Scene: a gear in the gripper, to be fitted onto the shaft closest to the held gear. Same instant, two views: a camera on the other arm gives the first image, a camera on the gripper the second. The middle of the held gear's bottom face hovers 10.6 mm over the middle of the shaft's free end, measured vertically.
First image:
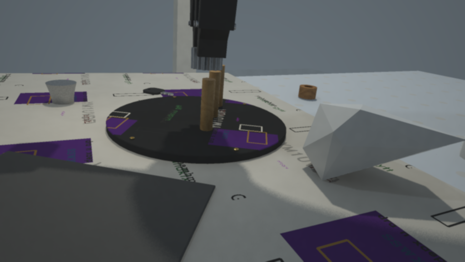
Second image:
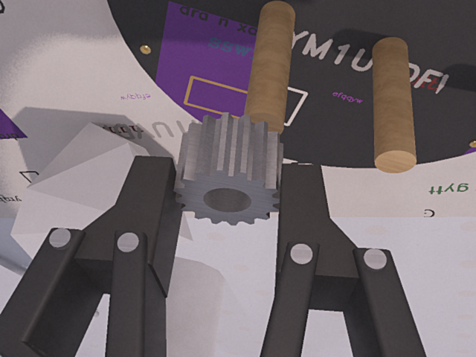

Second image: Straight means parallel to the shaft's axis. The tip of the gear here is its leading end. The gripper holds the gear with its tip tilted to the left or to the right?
The tip is tilted to the left.
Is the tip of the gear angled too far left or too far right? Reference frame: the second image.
Too far left
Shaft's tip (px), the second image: (263, 126)
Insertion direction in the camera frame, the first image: [-0.08, 0.93, 0.35]
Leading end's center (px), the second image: (232, 145)
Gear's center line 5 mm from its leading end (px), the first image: (206, 63)
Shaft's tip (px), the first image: (208, 79)
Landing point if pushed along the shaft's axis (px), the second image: (237, 116)
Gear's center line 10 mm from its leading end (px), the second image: (229, 176)
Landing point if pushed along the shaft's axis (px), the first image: (205, 80)
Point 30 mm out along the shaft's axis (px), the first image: (210, 45)
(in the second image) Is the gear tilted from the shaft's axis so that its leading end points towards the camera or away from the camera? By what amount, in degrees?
0.3° away
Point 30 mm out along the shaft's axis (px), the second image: (251, 216)
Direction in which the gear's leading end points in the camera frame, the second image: [0.07, -0.84, 0.53]
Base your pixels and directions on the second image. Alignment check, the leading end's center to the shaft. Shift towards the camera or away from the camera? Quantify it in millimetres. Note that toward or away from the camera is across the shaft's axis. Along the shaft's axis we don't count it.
2.8 mm away
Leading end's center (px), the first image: (206, 68)
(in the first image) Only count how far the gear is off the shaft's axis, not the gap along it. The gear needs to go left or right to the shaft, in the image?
Right
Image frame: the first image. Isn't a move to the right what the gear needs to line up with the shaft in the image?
Yes
